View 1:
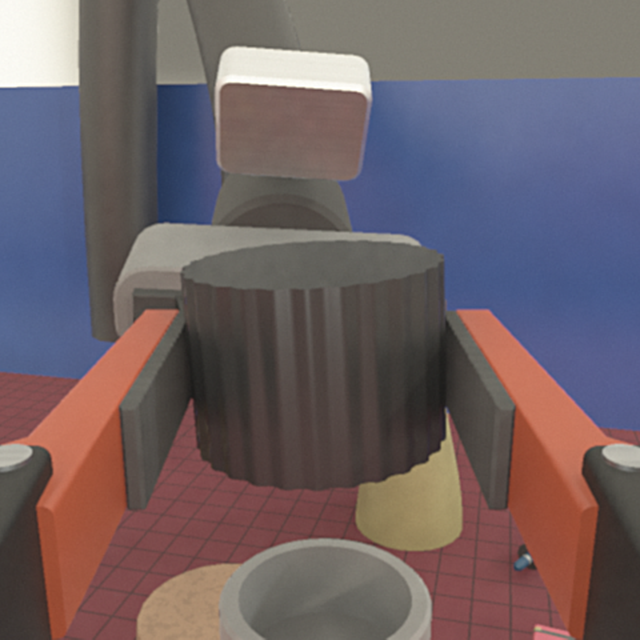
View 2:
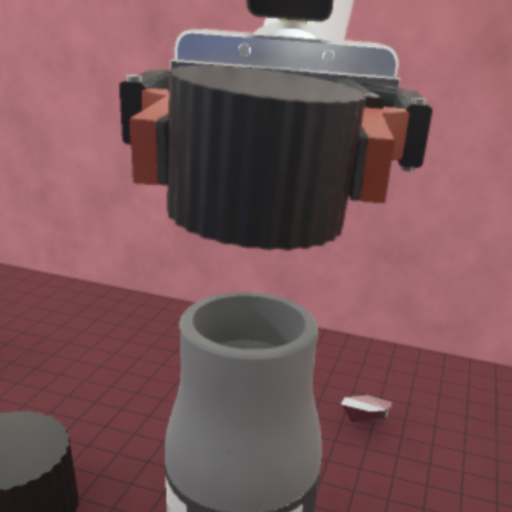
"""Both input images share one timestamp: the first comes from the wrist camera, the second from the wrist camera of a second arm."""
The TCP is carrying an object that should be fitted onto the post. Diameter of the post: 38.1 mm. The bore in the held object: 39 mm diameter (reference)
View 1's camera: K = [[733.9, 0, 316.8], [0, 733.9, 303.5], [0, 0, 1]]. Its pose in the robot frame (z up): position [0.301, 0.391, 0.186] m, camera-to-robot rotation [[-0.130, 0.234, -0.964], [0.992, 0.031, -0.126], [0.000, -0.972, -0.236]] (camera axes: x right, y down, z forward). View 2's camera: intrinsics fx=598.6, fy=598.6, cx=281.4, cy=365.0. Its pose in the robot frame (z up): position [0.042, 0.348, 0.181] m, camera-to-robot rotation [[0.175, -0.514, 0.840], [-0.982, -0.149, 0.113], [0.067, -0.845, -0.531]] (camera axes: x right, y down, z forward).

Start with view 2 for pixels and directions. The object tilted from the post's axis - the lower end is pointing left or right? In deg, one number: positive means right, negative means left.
-3
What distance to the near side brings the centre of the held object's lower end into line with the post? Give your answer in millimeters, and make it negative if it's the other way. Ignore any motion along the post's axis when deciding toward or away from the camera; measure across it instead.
-3
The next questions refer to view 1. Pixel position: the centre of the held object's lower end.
(321, 431)
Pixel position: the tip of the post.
(325, 594)
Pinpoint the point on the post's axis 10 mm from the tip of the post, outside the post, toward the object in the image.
(325, 544)
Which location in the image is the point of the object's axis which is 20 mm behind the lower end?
(315, 320)
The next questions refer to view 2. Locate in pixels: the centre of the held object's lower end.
(255, 216)
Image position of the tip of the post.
(249, 320)
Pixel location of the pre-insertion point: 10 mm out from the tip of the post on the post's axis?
(251, 287)
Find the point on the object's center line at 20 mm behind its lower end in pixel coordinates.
(264, 130)
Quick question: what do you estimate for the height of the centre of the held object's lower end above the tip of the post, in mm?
30
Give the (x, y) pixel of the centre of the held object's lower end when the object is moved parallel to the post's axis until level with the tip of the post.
(251, 325)
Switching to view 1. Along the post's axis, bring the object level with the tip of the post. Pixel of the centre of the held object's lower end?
(321, 584)
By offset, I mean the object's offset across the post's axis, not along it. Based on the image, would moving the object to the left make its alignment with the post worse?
Yes
